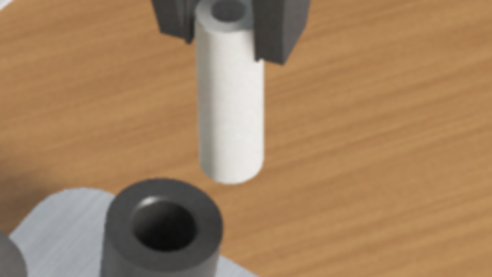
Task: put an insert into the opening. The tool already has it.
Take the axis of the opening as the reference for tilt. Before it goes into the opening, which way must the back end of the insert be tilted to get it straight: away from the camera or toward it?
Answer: The back end must be tilted 2° toward the camera.

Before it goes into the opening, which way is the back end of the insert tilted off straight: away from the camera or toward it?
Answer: The back end is tilted 2° away from the camera.

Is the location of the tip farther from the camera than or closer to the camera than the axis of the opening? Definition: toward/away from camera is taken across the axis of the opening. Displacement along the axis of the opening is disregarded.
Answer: Farther

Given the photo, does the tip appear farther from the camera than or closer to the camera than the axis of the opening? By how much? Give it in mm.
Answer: Farther, 7 mm
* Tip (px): (230, 159)
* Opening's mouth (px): (164, 224)
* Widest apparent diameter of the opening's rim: 65 px
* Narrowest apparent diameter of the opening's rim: 51 px
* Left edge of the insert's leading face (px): (199, 157)
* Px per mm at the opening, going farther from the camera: 5.7
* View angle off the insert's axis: 42°
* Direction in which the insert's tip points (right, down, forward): [0.12, 0.57, 0.81]
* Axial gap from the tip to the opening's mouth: 8 mm
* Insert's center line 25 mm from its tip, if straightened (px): (253, 32)
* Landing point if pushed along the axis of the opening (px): (224, 195)
